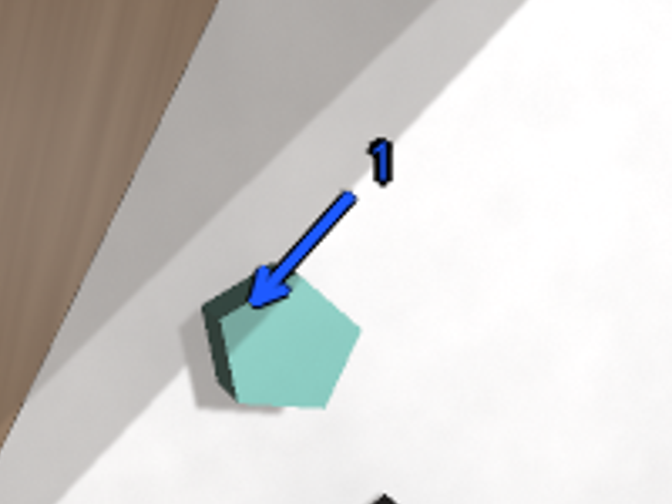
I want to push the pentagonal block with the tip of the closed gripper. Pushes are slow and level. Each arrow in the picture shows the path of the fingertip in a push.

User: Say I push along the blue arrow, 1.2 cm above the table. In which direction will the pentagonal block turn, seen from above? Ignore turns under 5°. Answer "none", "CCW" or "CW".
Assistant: CCW
